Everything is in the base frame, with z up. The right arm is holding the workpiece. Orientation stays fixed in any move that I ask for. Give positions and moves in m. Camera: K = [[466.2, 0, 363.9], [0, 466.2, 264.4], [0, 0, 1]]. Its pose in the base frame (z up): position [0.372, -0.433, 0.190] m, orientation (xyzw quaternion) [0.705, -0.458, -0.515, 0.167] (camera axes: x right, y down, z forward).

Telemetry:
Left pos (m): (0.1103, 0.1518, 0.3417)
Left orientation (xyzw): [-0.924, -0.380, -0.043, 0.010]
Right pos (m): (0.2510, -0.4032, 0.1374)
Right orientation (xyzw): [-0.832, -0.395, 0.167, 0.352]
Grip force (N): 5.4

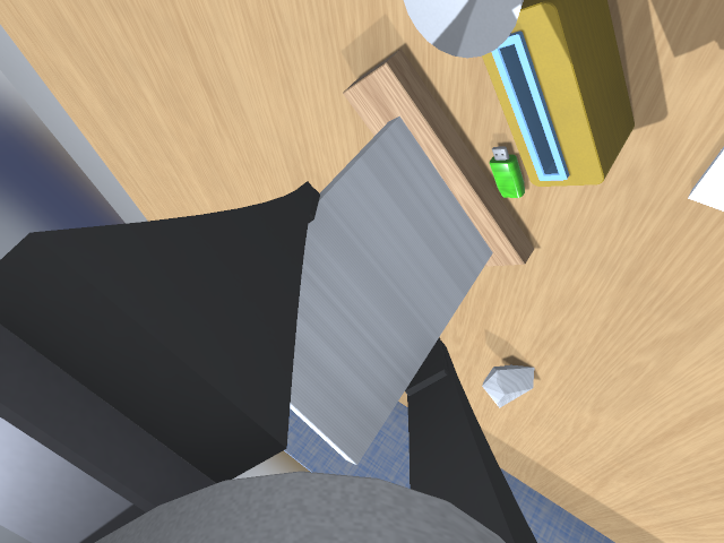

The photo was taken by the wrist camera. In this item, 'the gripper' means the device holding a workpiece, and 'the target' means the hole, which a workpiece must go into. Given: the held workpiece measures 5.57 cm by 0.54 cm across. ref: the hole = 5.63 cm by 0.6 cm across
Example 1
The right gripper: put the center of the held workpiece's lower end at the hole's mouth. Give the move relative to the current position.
(-0.0082, -0.0069, -0.0577)
